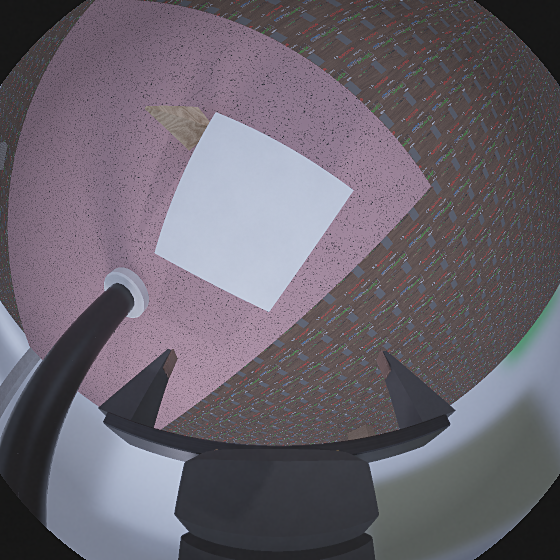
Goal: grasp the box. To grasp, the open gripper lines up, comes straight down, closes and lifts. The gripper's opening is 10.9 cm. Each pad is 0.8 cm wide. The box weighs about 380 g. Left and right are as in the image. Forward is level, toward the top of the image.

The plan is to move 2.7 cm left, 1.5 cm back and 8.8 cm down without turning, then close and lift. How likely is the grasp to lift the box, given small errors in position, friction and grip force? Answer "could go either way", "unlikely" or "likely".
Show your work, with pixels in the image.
Open fingertips: [190, 293] and [308, 294]
Their height above the table: 10.0 cm
Way in: clear.
Between the pads: nothing. They close 0.5 cm short of it.
Answer: unlikely
